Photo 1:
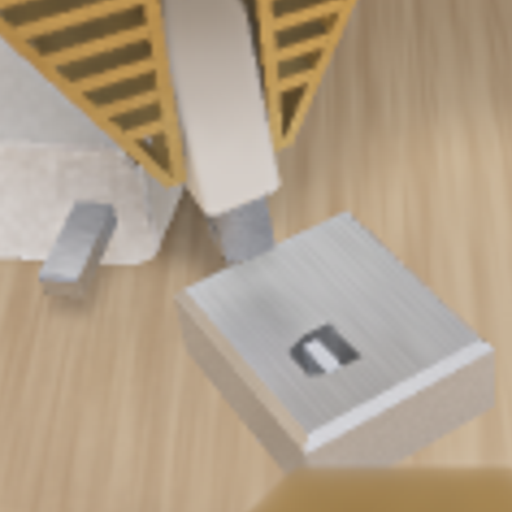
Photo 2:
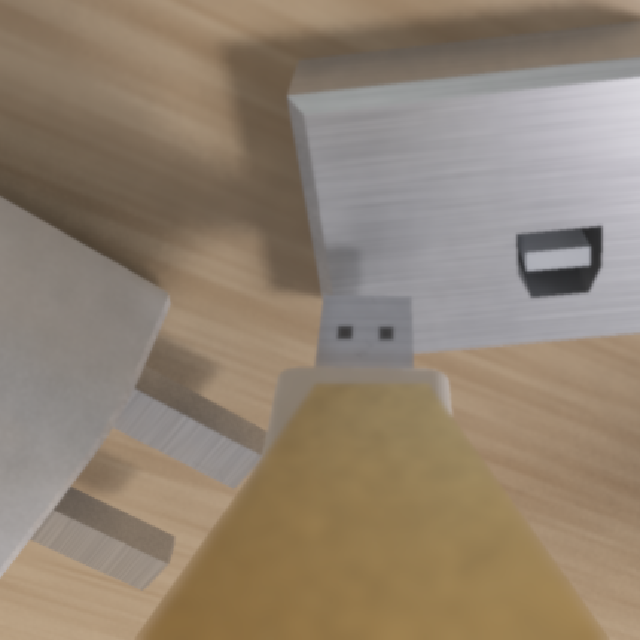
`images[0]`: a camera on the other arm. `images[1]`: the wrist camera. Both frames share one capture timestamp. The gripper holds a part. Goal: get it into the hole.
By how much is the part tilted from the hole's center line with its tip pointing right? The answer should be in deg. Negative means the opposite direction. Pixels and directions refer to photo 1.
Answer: 2.1

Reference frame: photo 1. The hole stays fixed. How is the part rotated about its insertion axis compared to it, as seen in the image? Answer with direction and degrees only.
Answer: clockwise 6.7 degrees

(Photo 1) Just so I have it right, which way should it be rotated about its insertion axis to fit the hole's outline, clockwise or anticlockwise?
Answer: Anticlockwise

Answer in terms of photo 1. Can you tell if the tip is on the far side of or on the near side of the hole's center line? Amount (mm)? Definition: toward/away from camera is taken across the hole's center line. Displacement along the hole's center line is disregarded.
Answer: 17 mm to the far side

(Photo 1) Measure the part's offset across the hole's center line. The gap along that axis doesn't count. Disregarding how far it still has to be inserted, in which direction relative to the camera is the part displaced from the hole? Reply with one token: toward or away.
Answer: away

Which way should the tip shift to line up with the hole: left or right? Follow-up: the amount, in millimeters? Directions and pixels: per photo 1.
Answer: 9 mm right

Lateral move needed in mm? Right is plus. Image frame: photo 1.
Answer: 9 mm

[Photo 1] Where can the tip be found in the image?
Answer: [242, 243]

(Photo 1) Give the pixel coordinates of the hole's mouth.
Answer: [321, 351]

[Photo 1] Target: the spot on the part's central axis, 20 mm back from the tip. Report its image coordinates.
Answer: [217, 133]

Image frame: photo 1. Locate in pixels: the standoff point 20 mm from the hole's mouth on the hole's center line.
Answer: [306, 244]

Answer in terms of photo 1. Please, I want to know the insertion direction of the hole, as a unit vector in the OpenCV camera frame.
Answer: [0.06, 0.75, 0.66]

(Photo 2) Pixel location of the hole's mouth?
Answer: [559, 263]

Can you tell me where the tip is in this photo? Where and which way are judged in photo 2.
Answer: [367, 325]

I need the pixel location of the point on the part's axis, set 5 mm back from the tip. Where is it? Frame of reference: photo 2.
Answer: [366, 360]

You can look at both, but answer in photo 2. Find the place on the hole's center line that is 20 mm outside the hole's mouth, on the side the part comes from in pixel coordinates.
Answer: [615, 398]

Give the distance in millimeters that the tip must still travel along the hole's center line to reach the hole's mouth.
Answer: 7 mm

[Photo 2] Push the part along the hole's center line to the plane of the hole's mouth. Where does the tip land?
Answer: [368, 286]

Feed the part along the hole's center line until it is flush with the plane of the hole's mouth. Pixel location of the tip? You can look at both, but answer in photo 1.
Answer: [248, 277]
